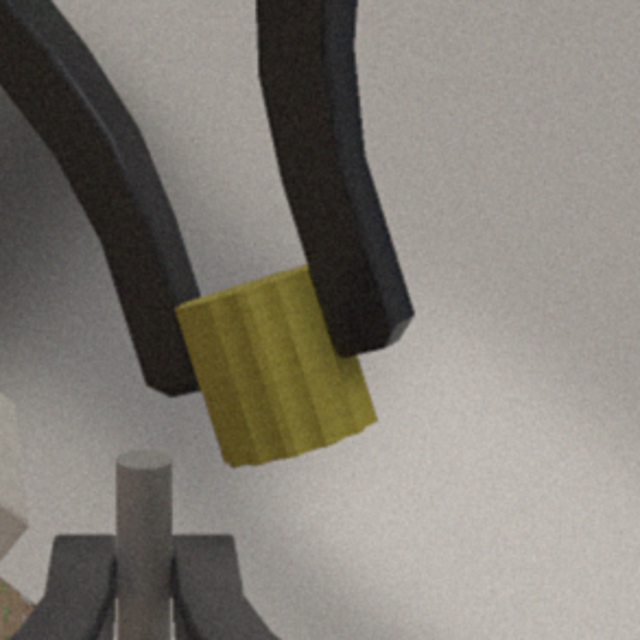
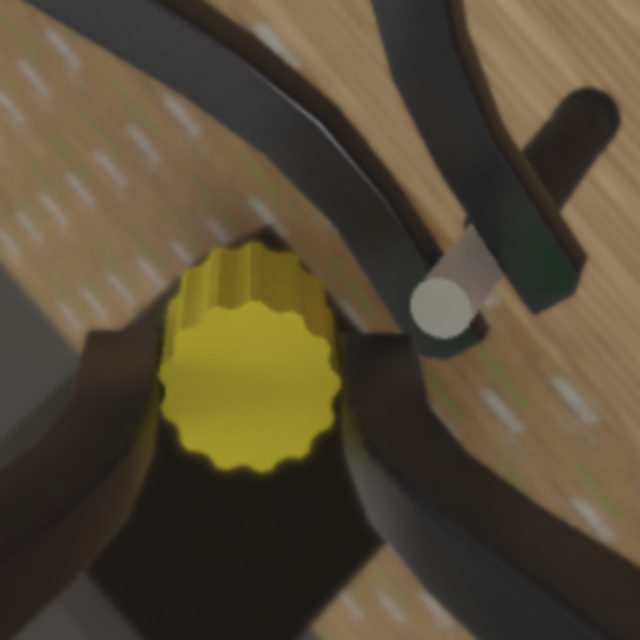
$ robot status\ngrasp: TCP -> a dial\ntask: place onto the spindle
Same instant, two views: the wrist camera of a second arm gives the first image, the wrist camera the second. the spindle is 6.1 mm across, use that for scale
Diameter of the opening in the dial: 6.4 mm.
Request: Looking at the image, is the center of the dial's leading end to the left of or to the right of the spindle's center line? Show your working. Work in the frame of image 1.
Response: Leading end at (301, 440), spindle at (144, 459)
Gap along the axis ≈ 5.0 mm
Pushed straight on, it lands at (299, 487)
Its miss has a component of 156.0 px right
Scale that way ≈ 9.58 px/mm
Offset = 156.0 / 9.58 = 16.3 mm
So: Right
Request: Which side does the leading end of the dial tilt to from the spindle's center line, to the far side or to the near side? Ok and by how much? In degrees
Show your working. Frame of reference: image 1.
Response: If it were straight, the dial would be seen about 71° from end-on
It's seen about 81° from end-on
Its back end leans 81 - 71 = 10° to the far side, so its leading end points to the near side
So: 10 degrees to the near side
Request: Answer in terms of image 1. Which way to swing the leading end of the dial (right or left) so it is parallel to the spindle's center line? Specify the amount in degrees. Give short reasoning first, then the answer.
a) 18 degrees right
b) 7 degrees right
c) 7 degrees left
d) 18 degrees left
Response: Leading end at (301, 440)
10 mm back along its center line: (271, 346)
If it were straight, that would be at (303, 345)
The difference has a component of 31.4 px left
At about 10.03 px/mm, that's 31.4 / 10.03 = 3.1 mm
Its back end leans asin(3.1 / 10) = 18° that way, so its leading end points right
So: d
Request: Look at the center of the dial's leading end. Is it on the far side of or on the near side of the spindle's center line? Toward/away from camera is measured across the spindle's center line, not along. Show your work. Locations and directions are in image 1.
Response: Image 1: leading end at (301, 440), spindle at (144, 459)
Image 2: leading end at (250, 320), spindle at (440, 308)
Let g be the gap along the axis, d the offset away from image 1's camera, and s the offset to the right in image 1
s ≈ 16.3 mm
In image 1 it looks 1.8 mm out along the axis: 0.94 g + 0.34 d - 0.02 s = 1.8
In image 2 it looks -13.8 mm across the axis (right is positive): 0.9 d - 0.43 s = -13.8
Solving: g = 5.0 mm, d = -7.5 mm
So: Near side
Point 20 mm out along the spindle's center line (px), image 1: (144, 277)
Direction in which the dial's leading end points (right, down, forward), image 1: [0.30, 0.95, 0.02]
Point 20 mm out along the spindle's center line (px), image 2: (380, 386)
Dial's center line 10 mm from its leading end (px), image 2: (249, 359)
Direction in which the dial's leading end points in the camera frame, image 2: [0.00, -0.19, 0.98]
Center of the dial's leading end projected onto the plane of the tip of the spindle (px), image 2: (268, 303)
